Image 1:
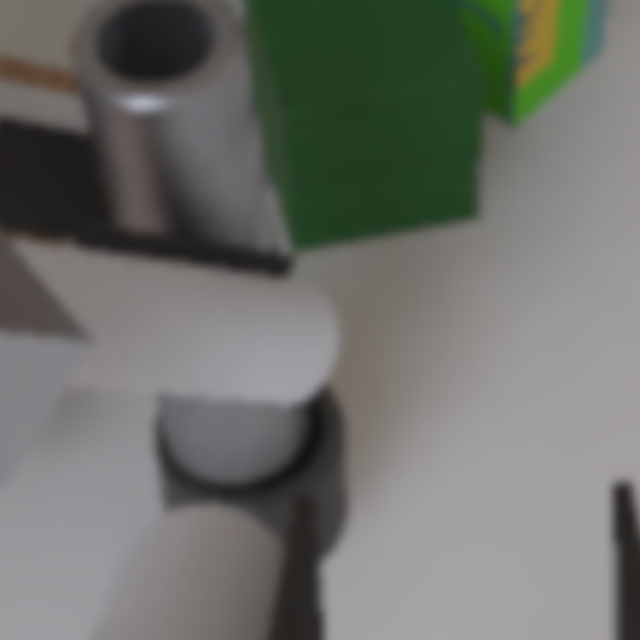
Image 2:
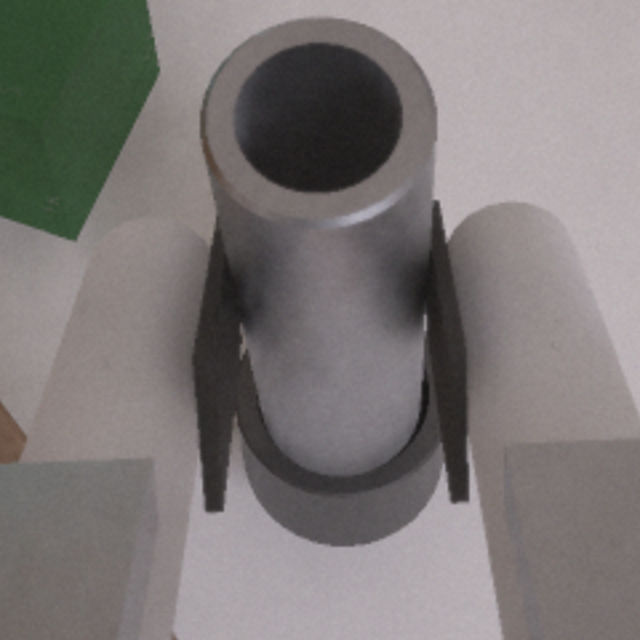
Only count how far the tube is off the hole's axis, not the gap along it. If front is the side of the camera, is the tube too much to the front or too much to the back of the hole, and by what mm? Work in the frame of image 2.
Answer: Too much to the front, 2 mm.
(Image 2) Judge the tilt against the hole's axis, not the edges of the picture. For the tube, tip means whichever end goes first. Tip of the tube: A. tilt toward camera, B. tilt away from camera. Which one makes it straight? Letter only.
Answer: A
